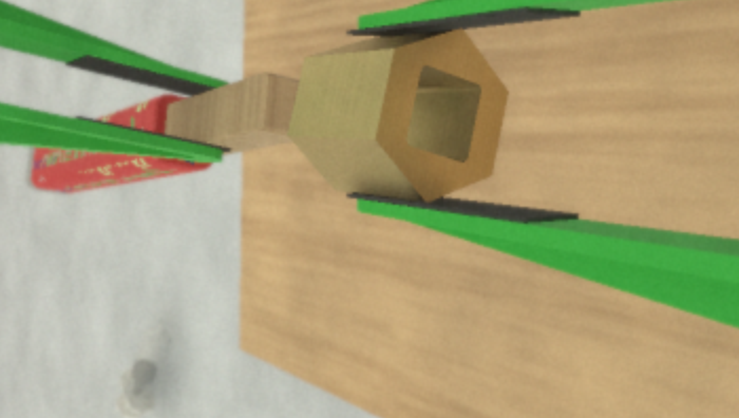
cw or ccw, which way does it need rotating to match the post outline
ccw

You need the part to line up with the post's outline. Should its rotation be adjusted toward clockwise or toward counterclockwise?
It should be adjusted toward counterclockwise.

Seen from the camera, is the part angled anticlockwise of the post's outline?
No

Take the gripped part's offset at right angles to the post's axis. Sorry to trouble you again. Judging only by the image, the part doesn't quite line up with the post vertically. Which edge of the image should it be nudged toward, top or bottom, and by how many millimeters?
Top, 4.5 mm

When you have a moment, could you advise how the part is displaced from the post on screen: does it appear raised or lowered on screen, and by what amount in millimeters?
Lowered, 4.5 mm

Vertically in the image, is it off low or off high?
Low

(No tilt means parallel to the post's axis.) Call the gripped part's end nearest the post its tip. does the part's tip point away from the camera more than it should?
yes

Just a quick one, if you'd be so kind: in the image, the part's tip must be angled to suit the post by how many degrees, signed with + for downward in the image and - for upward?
+8°

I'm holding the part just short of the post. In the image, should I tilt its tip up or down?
Down

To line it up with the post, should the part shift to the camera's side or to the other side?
the other side

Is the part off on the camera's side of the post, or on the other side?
the camera's side

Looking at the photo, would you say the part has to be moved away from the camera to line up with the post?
Yes
